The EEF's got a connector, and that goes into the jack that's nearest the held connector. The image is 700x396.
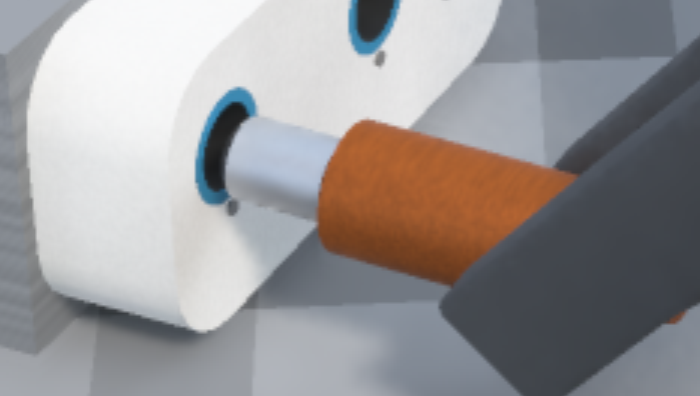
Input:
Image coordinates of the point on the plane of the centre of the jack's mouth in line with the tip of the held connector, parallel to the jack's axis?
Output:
(222, 150)
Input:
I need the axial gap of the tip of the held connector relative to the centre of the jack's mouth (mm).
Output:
1.7 mm
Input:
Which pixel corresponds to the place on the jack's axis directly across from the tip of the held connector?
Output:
(240, 150)
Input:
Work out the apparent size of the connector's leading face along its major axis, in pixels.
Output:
61 px
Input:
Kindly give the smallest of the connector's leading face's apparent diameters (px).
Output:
27 px
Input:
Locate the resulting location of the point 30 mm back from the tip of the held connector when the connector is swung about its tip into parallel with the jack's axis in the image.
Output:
(486, 216)
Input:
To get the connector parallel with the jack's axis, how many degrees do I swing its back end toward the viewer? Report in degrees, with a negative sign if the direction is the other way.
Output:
0.5
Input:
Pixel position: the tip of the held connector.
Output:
(236, 154)
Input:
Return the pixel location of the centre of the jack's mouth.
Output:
(226, 146)
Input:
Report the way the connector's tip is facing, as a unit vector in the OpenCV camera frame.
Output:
[-0.93, -0.22, 0.28]
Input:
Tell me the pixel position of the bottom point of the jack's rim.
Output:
(214, 191)
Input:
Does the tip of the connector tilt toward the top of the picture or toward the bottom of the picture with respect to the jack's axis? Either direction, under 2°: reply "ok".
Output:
ok
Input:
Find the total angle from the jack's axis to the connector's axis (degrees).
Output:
1.4°
